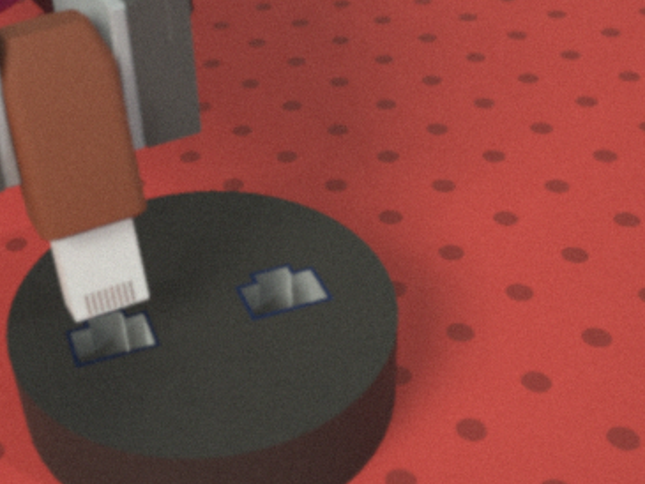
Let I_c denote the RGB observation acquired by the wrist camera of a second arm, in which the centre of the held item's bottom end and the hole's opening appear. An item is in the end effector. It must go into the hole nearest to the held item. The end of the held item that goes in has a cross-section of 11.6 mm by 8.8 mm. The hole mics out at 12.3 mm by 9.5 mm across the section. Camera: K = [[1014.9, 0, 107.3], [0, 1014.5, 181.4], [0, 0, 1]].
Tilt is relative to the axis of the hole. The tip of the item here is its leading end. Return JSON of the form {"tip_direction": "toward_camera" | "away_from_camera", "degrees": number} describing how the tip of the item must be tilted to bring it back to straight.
{"tip_direction": "away_from_camera", "degrees": 13}

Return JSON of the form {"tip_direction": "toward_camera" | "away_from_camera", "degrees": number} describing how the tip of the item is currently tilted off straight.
{"tip_direction": "toward_camera", "degrees": 13}

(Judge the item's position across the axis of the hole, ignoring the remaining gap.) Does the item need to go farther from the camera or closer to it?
Farther from the camera, by 2.7 mm.

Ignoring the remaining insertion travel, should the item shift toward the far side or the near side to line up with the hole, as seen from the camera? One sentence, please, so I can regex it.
It should shift toward the far side.

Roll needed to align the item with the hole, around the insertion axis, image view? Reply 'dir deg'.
cw 5

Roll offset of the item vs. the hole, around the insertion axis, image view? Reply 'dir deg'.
ccw 5

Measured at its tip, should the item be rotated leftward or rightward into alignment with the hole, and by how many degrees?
Leftward, 3°

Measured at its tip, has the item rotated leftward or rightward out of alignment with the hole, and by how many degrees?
Rightward, 3°

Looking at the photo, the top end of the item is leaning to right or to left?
left
